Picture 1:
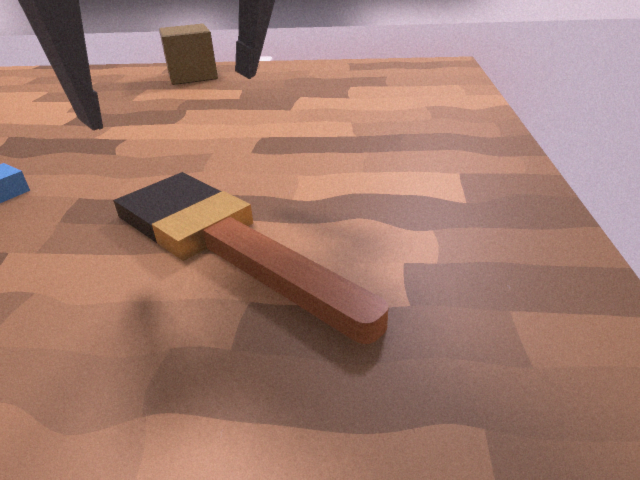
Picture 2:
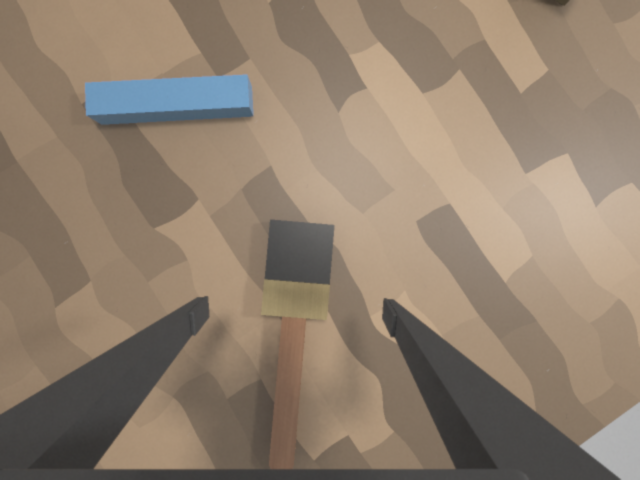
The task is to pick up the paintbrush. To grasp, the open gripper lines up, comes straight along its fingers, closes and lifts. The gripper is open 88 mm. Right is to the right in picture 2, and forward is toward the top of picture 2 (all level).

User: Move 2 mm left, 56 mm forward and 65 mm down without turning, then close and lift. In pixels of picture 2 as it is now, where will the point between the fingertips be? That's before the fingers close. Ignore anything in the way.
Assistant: (299, 214)

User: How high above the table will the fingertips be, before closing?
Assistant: 12 mm

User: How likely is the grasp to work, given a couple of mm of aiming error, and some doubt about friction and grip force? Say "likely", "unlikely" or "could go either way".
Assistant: unlikely

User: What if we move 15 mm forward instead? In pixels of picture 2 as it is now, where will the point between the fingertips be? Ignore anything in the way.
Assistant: (296, 278)

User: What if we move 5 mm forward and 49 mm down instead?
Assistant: (301, 285)
